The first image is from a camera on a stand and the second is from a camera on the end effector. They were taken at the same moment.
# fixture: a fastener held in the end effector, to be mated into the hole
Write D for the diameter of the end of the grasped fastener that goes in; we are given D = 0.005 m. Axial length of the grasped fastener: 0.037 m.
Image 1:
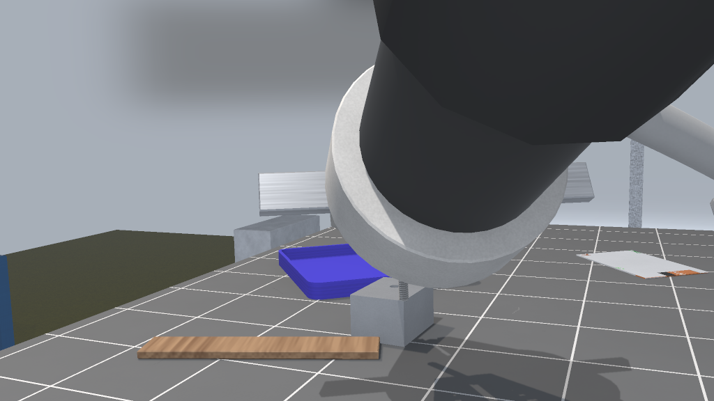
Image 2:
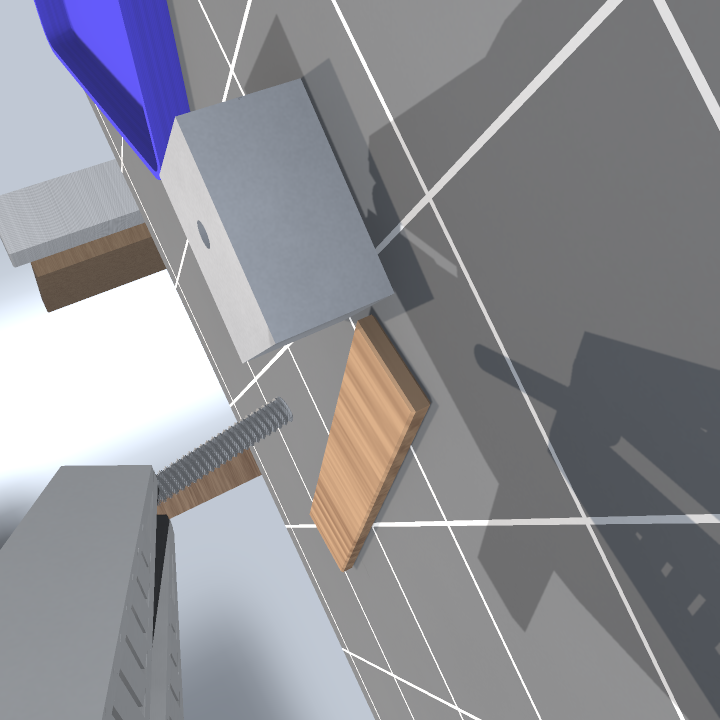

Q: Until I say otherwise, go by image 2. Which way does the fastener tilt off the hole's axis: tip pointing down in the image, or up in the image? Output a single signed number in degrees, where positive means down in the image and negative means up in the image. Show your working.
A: Tip at [285, 408]
20 mm back along its center line: [181, 474]
If it were straight, that would be at [173, 459]
The difference has a component of 16.1 px down in the image
At about 6.28 px/mm, that's 16.1 / 6.28 = 2.6 mm
Its tail end leans asin(2.6 / 20) = 7° that way, so its tip points up in the image
Answer: -7
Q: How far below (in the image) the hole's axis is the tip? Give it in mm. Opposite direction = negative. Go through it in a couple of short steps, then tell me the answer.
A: Tip at [285, 408], hole at [203, 234]
Gap along the axis ≈ 4.1 mm
Pushed straight in, it lands at [307, 398]
Its miss has a component of 189.9 px down in the image
Scale that way ≈ 5.6 px/mm
Offset = 189.9 / 5.6 = 33.9 mm
Answer: 33.9
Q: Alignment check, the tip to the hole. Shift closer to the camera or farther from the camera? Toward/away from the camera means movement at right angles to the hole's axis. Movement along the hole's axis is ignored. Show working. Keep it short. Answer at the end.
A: Image 2: tip at [285, 408], hole at [203, 234]
Image 1: tip at [403, 299], hole at [394, 286]
Let g be the gap along the axis, d the offset away from image 2's camera, and s the offset downward in image 2
s ≈ 33.9 mm
In image 2 it looks -2.1 mm out along the axis: 0.97 g + 0.22 d - 0.02 s = -2.1
In image 1 it looks 4.3 mm across the axis (right is positive): -0.87 d - 0.49 s = 4.3
Solving: g = 4.0 mm, d = -24.0 mm
Answer: farther
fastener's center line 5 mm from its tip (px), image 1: [403, 290]
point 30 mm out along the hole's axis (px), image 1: [394, 233]
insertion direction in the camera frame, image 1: [0.02, 0.99, 0.12]
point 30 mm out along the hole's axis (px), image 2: [48, 290]
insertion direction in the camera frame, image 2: [0.86, -0.39, 0.34]
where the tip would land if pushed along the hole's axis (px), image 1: [403, 307]
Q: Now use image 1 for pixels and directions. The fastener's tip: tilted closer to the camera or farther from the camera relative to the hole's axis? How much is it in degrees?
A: farther, 8°
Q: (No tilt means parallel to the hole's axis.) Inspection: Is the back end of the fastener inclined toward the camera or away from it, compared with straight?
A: The back end is inclined 8° toward the camera.
